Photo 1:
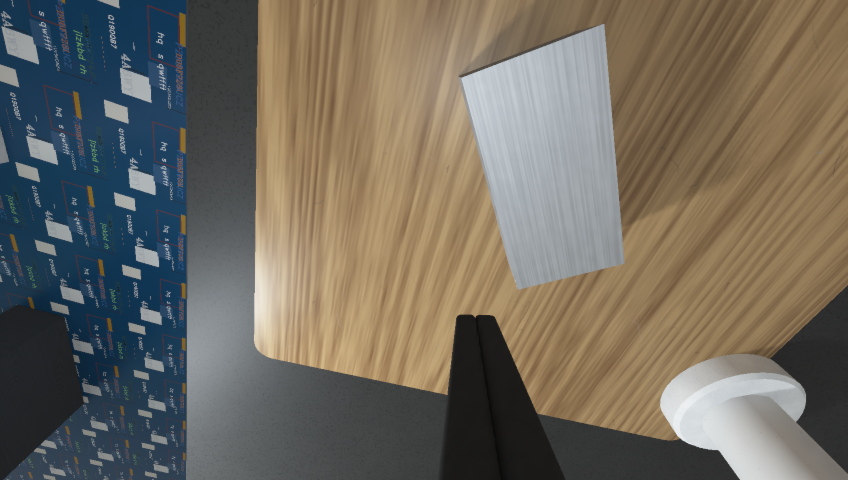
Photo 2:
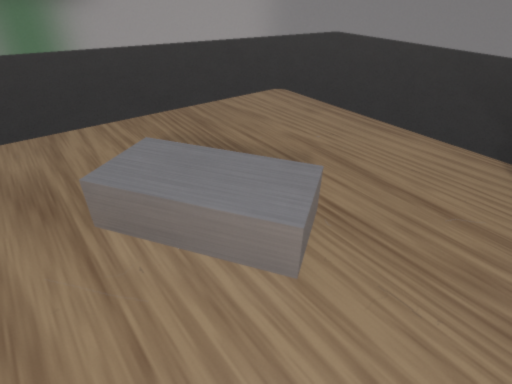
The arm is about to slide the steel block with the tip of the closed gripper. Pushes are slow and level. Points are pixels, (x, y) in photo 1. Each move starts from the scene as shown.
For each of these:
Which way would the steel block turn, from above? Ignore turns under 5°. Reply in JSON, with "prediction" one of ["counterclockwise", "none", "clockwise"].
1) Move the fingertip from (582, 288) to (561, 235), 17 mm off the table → {"prediction": "none"}
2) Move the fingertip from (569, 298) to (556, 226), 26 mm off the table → {"prediction": "none"}
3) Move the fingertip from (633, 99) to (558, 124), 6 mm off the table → {"prediction": "counterclockwise"}
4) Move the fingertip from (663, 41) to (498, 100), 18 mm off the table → {"prediction": "counterclockwise"}
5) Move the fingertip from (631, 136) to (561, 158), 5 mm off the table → {"prediction": "none"}
